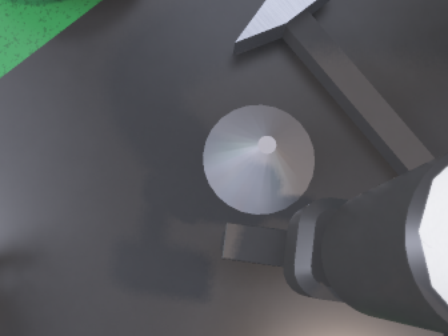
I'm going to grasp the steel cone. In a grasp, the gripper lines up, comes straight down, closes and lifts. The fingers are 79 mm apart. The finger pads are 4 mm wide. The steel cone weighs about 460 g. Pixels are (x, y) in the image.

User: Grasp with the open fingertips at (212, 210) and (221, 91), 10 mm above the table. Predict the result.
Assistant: It slips out as the fingers close.
